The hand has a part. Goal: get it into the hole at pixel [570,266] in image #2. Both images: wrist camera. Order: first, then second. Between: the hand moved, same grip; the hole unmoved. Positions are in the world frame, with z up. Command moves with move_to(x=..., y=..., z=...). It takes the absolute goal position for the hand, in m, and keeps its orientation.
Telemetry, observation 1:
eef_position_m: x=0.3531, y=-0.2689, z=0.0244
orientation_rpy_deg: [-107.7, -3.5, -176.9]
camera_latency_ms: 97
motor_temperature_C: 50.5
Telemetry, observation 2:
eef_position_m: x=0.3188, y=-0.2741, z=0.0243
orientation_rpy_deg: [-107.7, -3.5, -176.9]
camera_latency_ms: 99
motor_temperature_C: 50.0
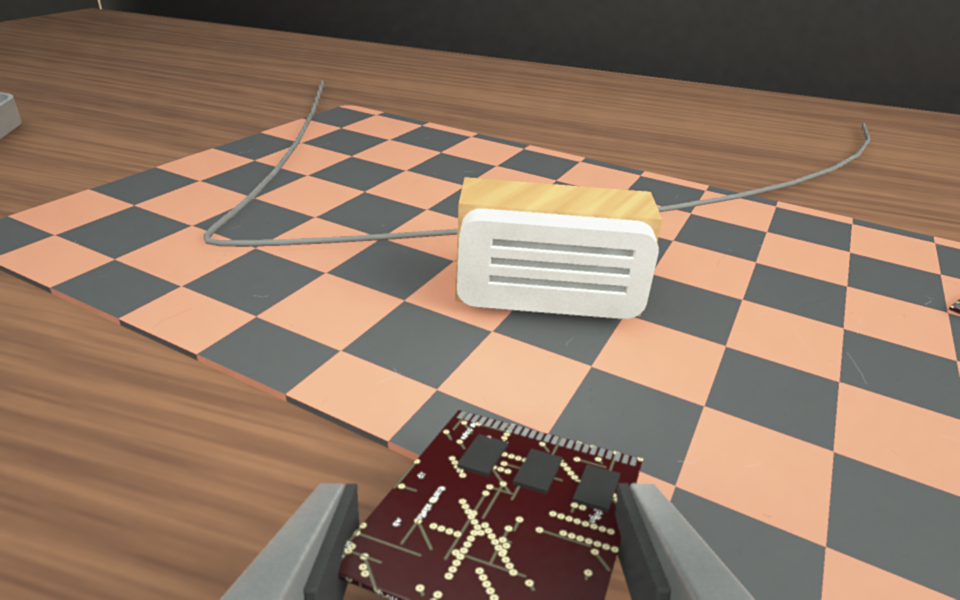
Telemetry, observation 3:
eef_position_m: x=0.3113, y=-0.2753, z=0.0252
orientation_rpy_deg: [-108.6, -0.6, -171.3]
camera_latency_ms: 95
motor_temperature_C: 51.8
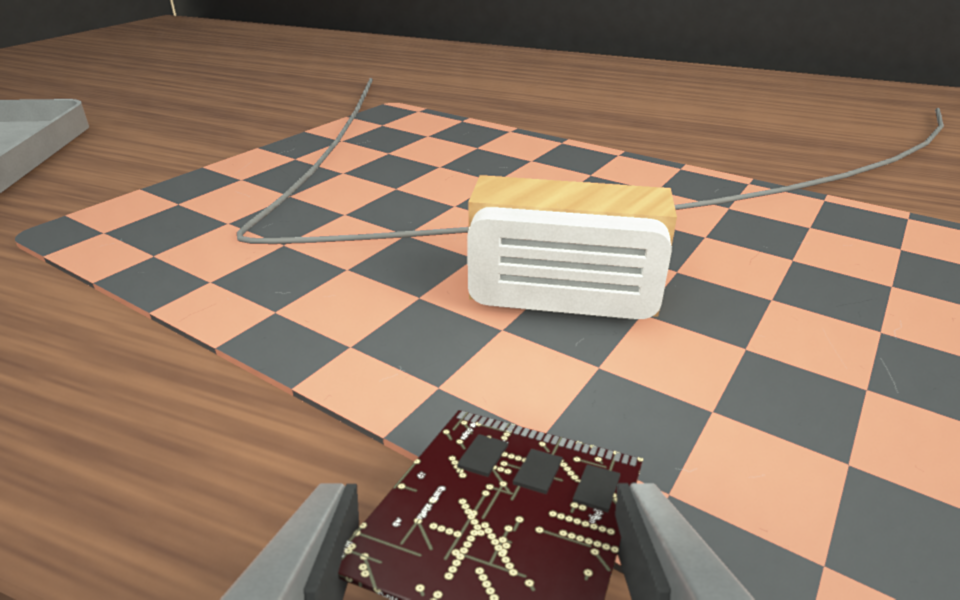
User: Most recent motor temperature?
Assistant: 51.8 C

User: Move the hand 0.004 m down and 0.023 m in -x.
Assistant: move_to(x=0.2883, y=-0.2753, z=0.0212)
